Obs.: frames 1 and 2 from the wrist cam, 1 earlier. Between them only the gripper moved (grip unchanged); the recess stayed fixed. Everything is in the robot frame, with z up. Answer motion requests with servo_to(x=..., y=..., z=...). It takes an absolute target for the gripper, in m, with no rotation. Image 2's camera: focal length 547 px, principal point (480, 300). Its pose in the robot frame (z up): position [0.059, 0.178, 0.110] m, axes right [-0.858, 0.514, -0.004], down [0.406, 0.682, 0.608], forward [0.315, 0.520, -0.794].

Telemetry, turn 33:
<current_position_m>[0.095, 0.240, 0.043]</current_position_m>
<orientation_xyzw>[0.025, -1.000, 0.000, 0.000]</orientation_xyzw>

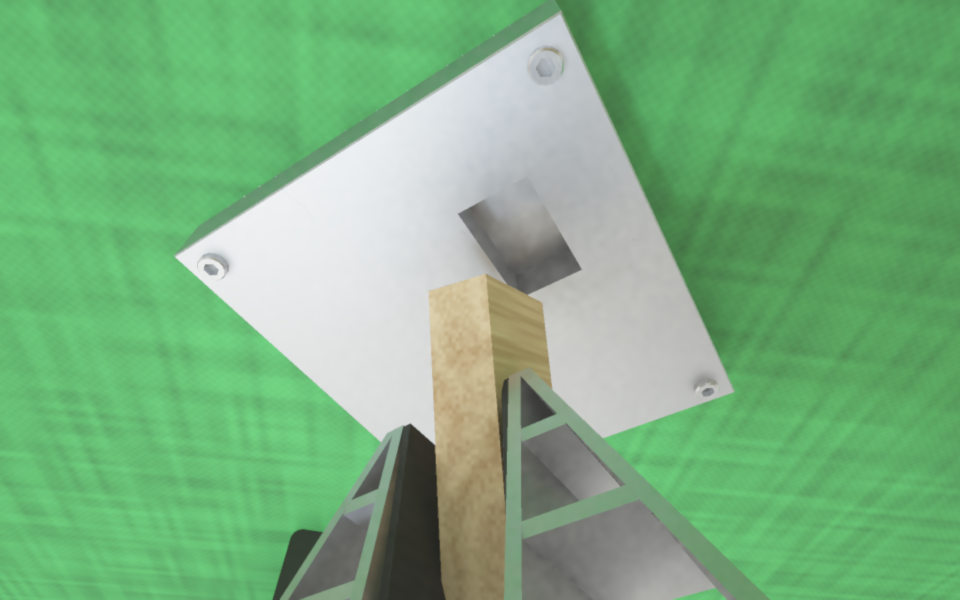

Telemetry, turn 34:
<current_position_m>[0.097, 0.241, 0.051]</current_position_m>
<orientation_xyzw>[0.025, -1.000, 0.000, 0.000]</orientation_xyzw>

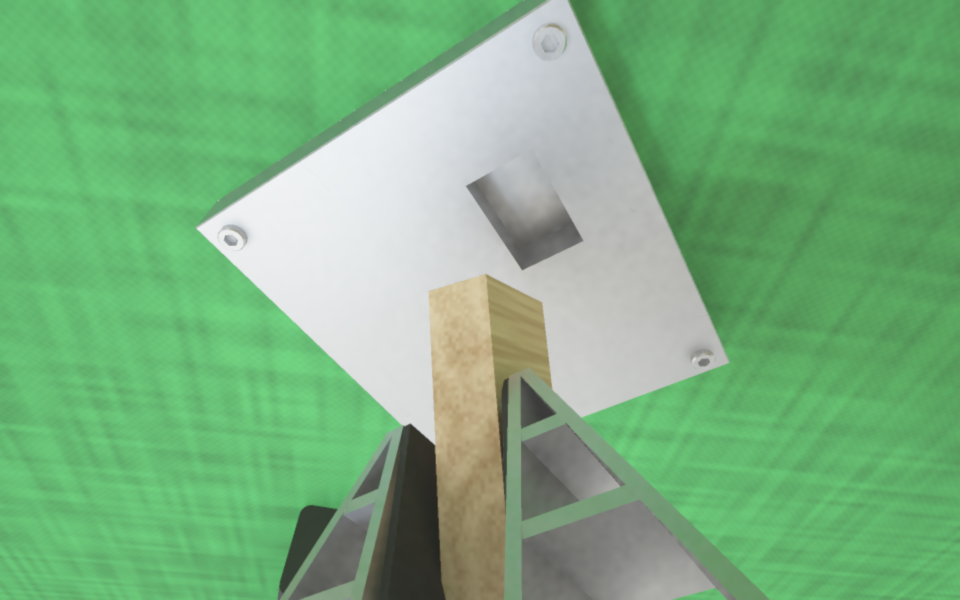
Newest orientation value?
[0.025, -1.000, 0.000, 0.000]
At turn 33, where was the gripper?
[0.095, 0.240, 0.043]
